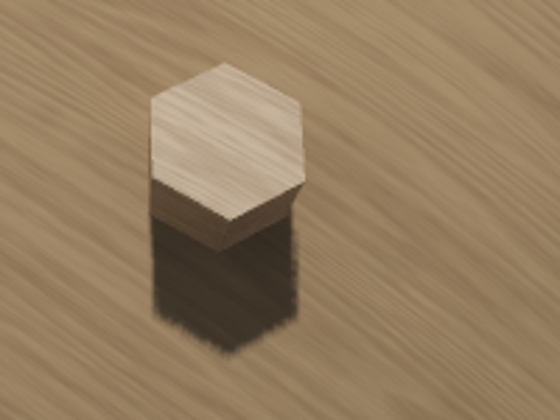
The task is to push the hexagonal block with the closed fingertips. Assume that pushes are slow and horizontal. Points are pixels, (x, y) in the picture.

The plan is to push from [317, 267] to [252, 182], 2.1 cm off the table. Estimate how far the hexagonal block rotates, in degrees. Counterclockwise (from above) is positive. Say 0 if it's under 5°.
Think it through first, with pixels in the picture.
In the picture, it goes mostly up.
The center of mass is at [222, 159]. Projected to the push's height, it's at [224, 151].
The push's line passes through the center of mass.
Pushing up, through the center of mass, slides it with almost no turn.
Answer: 0
